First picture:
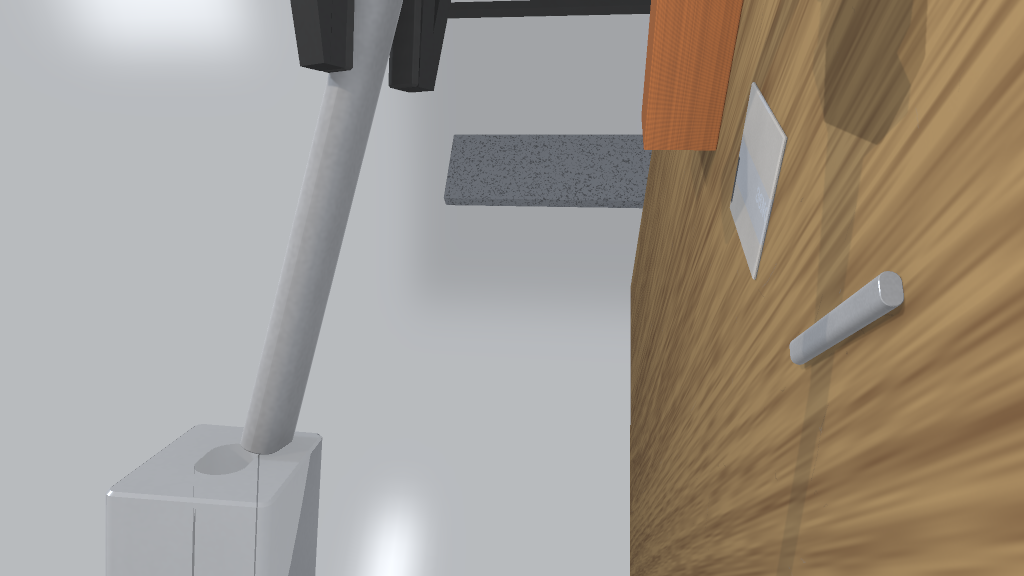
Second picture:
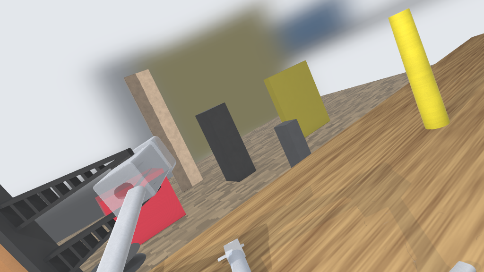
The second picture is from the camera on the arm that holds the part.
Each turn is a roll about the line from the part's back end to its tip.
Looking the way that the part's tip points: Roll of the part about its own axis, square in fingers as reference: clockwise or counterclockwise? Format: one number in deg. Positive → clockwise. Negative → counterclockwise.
-29

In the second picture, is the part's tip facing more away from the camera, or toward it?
away
